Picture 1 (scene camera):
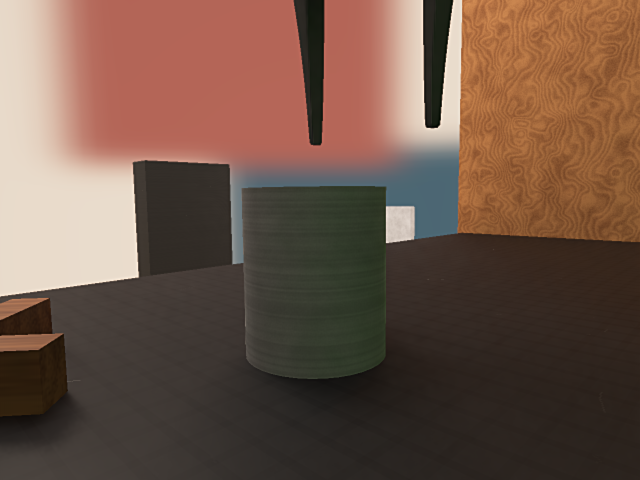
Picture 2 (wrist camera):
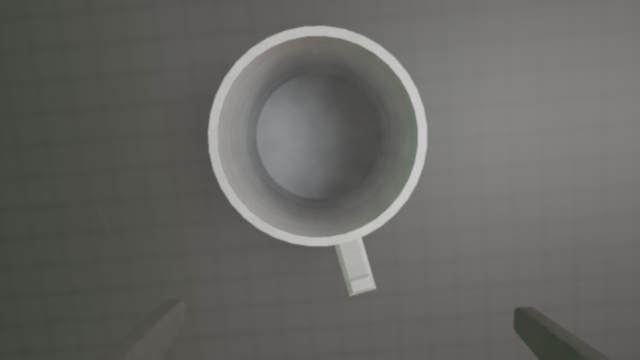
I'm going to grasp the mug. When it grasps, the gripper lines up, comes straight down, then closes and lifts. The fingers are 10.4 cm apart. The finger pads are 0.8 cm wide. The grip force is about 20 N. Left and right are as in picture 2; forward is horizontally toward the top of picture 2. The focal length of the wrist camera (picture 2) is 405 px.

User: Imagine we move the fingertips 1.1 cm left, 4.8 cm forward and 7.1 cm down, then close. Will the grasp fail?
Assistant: No

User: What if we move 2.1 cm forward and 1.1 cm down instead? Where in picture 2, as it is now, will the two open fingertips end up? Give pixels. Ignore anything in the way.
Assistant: (192, 237) and (502, 244)

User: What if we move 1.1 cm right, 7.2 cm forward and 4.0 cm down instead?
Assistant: (238, 92) and (502, 98)

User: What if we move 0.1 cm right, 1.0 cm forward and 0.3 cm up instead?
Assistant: (184, 283) and (523, 290)

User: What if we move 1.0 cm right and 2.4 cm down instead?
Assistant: (233, 282) and (510, 288)
